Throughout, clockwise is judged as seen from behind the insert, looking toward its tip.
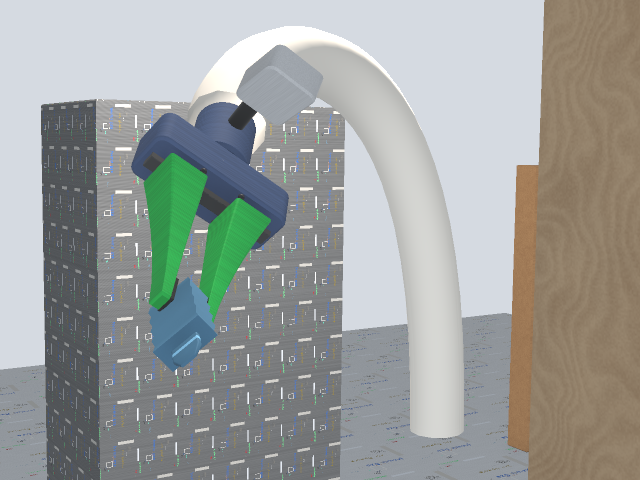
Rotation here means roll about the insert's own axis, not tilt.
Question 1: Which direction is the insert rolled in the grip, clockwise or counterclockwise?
counterclockwise
